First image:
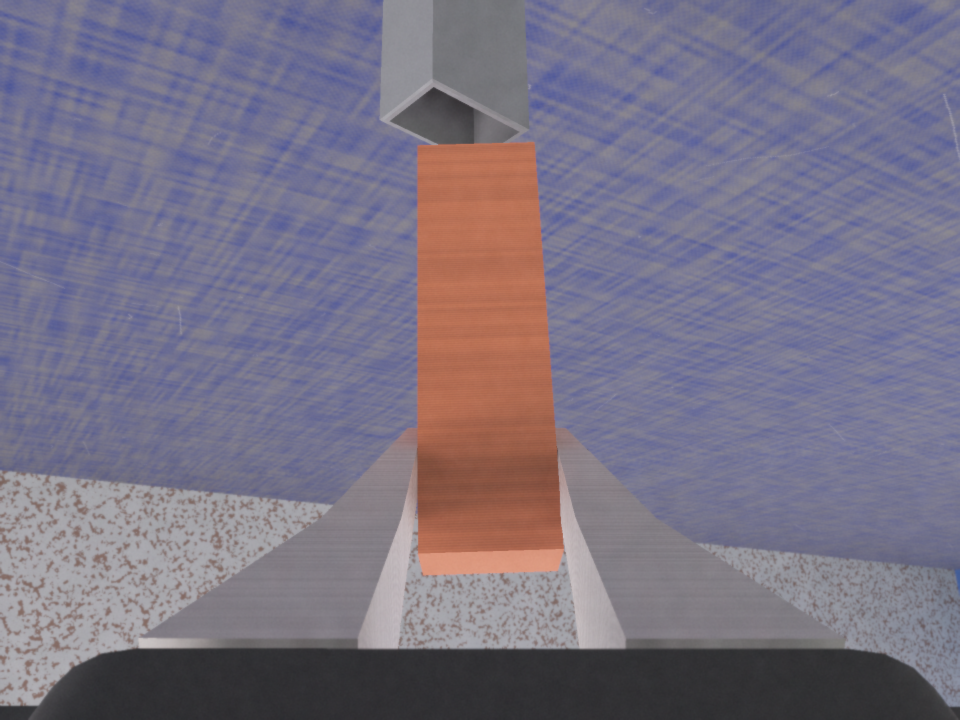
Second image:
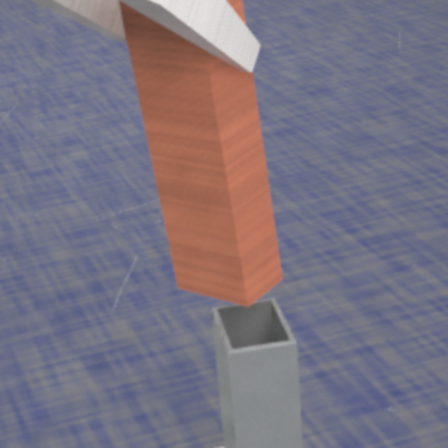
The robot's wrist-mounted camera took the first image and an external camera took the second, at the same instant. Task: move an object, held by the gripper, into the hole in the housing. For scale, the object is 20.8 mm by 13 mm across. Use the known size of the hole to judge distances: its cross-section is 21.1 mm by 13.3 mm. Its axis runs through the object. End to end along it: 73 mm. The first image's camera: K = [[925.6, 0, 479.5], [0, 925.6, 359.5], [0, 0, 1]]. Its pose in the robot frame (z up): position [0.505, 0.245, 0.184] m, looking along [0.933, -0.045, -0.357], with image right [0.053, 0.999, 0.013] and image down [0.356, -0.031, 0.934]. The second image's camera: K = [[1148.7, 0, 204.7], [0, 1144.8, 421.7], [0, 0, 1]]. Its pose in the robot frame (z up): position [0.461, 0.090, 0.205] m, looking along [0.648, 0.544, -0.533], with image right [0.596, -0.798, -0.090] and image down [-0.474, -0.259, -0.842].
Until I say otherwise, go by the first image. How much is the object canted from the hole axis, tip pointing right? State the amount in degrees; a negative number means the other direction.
-1

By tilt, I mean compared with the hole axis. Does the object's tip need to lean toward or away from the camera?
It needs to lean toward the camera.

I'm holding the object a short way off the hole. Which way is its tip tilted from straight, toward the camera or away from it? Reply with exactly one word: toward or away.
away

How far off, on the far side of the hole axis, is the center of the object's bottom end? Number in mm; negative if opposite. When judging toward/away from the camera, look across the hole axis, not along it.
-2.3

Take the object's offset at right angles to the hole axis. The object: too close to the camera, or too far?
Too close

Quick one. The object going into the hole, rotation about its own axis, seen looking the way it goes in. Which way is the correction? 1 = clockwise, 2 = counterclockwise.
1

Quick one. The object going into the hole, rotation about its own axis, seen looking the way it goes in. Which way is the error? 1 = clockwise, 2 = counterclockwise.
2
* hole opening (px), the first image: (455, 126)
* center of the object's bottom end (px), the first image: (476, 166)
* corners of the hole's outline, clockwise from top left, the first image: (389, 121), (433, 86), (519, 131), (474, 161)
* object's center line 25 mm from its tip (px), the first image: (480, 283)
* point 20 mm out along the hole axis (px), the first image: (455, 219)
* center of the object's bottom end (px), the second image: (229, 283)
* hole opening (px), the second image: (252, 323)
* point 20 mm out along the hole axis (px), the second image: (246, 245)
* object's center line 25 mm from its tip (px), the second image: (212, 184)
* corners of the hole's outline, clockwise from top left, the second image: (216, 308), (271, 300), (290, 340), (232, 349)
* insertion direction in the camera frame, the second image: [0.09, 0.84, 0.53]
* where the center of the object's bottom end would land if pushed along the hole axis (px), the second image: (233, 324)
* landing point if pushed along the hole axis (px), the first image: (475, 119)

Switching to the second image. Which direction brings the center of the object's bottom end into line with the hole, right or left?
right

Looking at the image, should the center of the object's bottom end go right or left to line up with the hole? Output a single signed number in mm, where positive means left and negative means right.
-4.4

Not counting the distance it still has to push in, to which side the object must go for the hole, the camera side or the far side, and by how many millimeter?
To the camera side, 0.8 mm.
